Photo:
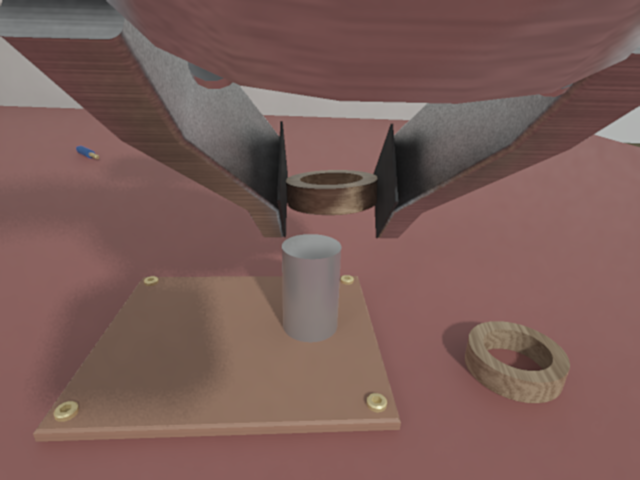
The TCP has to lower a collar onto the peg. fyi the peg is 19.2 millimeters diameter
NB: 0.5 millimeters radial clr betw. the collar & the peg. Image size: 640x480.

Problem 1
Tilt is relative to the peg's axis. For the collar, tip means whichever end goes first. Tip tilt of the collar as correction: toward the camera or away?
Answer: As correction, the tip should be tilted 4° away from the camera.

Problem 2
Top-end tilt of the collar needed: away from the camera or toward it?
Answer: The top end needs tilting 4° toward the camera.

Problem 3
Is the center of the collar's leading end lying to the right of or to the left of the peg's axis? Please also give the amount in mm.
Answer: right, 6 mm

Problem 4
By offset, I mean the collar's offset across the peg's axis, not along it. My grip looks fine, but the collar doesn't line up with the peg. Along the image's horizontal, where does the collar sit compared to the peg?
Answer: To the right of it.

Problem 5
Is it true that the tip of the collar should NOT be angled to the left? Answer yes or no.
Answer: no

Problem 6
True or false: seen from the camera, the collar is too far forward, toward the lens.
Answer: False

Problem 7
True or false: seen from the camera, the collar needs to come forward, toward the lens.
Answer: True
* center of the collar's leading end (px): (331, 202)
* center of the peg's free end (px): (311, 245)
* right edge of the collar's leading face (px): (376, 201)
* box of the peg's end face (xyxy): [282, 234, 341, 259]
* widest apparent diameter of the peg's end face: 59 px
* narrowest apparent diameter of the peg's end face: 25 px
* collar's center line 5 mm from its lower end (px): (331, 187)
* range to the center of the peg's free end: 13.0 cm
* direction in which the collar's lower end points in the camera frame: [0.03, 0.94, 0.33]
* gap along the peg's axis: 13 mm
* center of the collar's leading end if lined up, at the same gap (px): (312, 209)
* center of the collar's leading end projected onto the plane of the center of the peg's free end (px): (330, 238)
